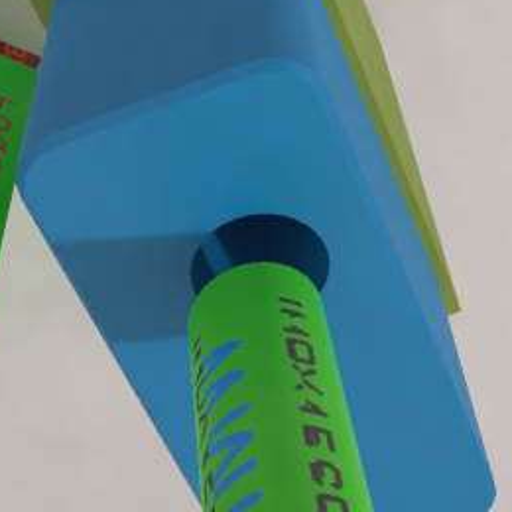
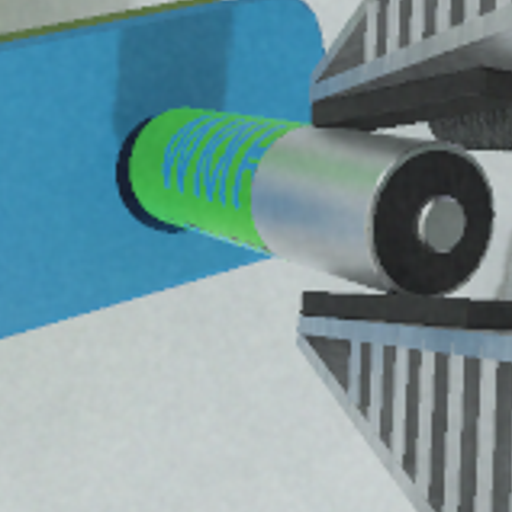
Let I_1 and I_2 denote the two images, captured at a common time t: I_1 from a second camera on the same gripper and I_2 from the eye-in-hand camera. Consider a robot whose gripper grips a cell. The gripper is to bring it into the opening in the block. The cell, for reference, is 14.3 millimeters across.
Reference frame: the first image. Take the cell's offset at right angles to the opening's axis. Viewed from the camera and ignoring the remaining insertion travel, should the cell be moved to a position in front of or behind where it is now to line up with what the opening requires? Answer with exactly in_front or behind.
in_front
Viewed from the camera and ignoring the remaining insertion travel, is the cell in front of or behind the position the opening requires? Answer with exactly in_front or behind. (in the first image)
behind
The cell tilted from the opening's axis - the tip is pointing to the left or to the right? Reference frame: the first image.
left
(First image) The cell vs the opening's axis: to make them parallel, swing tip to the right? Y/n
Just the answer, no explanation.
yes
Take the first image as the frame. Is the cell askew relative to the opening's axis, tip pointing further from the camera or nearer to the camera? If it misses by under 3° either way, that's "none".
further
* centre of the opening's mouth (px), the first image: (260, 269)
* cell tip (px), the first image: (255, 317)
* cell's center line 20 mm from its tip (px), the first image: (282, 481)
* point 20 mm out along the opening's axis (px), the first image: (274, 432)
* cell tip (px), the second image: (183, 165)
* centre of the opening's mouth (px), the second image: (174, 172)
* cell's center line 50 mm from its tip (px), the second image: (435, 223)
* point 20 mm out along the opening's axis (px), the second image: (239, 178)
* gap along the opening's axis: 5.4 mm
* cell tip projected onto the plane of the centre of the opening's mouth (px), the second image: (167, 164)
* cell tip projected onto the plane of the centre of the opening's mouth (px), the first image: (252, 277)
